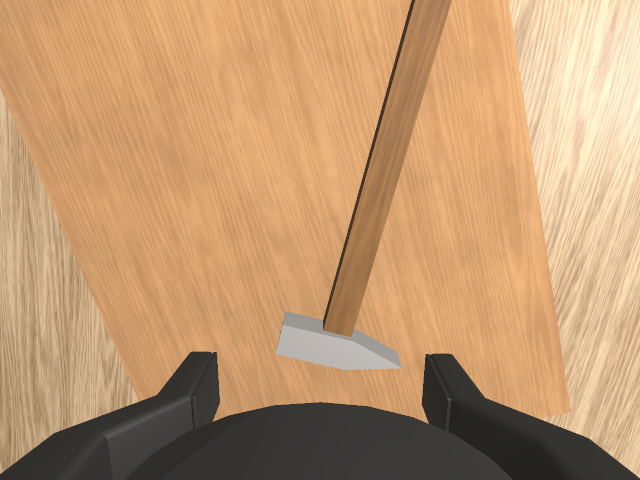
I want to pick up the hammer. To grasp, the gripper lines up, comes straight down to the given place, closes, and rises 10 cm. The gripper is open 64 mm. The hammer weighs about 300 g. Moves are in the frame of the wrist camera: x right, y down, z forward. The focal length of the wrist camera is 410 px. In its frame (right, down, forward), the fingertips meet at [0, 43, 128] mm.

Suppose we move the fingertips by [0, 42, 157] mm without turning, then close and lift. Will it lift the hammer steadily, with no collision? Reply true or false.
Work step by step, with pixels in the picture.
Open fingertips: [274, 361] and [366, 362]
Their height above the table: 17 mm
Way in: a finger hits the hammer at [367, 369].
Answer: false
